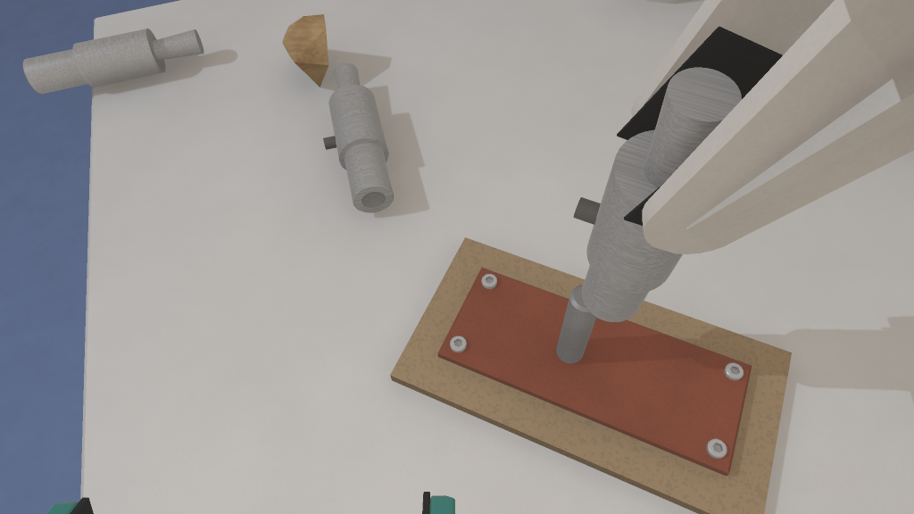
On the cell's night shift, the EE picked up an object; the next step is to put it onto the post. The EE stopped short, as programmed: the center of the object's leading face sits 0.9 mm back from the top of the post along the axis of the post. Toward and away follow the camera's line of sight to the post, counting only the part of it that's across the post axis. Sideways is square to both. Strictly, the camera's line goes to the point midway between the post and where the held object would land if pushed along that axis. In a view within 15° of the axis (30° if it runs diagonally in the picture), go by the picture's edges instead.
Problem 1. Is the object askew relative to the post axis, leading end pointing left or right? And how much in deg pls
2 degrees left

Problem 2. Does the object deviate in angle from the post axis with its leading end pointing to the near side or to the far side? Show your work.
Leading end at (611, 295)
50 mm back along its center line: (655, 198)
If it were straight, that would be at (653, 181)
The difference has a component of 15.0 px to the near side
At about 3.49 px/mm, that's 15.0 / 3.49 = 4.3 mm
Its top leans asin(4.3 / 50) = 5° that way, so its leading end points to the far side
Answer: Far side

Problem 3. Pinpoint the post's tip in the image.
(586, 296)

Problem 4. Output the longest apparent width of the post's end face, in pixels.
25

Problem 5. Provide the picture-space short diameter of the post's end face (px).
21

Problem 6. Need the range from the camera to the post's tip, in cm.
17.7 cm

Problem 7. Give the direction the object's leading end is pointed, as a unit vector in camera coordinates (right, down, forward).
[0.04, 0.46, 0.89]

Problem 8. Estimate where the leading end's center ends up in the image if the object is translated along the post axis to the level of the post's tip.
(610, 296)
